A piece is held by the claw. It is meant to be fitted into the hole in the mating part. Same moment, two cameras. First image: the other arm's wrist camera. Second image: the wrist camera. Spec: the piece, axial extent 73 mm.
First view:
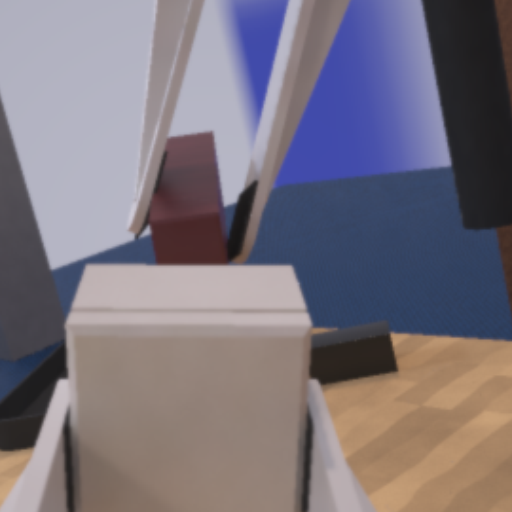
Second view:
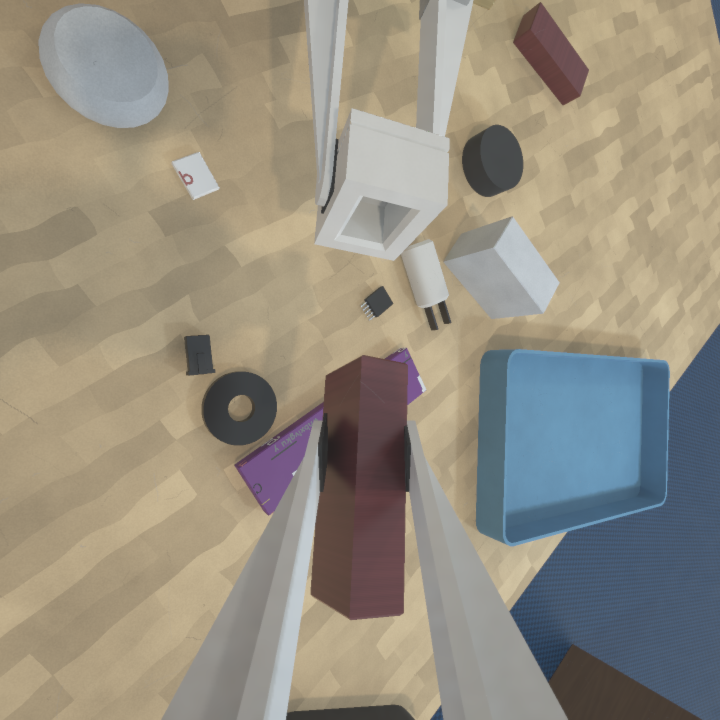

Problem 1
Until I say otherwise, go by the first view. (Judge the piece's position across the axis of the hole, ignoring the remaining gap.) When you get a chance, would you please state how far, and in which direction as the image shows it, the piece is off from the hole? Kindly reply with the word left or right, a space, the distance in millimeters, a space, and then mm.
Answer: right 0.8 mm
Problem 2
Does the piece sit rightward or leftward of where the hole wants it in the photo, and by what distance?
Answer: Rightward, 0.8 mm
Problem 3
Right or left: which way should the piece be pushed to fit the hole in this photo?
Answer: It should be pushed to the left.
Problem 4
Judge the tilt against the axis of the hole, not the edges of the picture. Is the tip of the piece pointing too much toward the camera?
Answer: No
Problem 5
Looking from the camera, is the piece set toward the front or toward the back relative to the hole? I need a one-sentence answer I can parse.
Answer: It is set toward the front.
